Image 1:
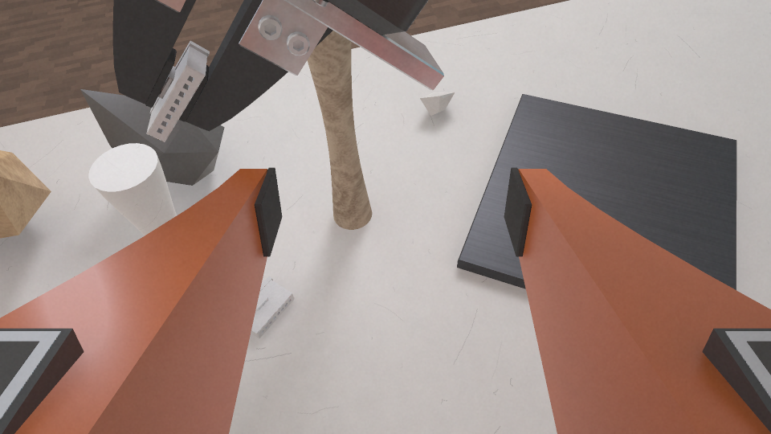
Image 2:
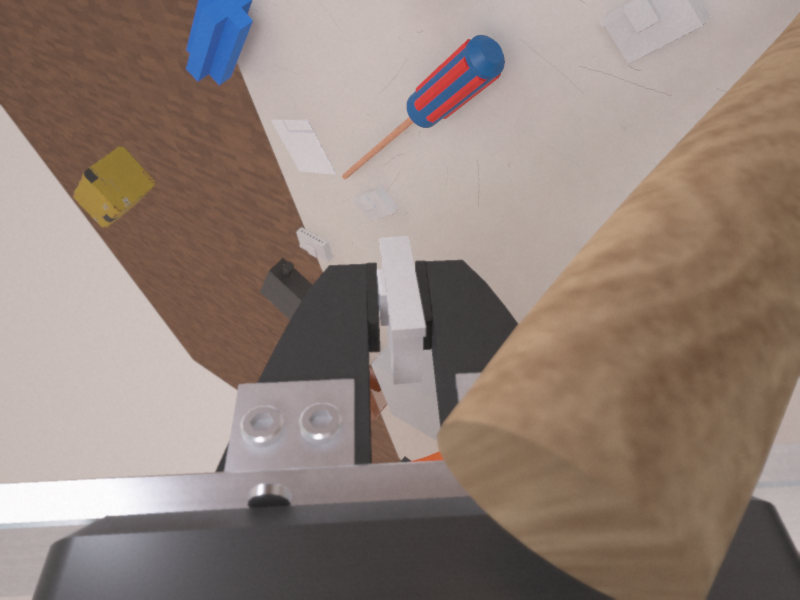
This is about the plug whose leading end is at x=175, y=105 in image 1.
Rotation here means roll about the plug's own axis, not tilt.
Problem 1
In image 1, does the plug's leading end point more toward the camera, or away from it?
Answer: Toward
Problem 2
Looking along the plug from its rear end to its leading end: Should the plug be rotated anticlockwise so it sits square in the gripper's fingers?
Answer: No
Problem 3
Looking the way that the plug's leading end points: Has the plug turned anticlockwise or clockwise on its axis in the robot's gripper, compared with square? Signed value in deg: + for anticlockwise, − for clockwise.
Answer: 3
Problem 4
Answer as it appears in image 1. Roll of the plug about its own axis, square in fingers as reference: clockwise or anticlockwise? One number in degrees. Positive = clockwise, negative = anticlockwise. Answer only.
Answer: 3
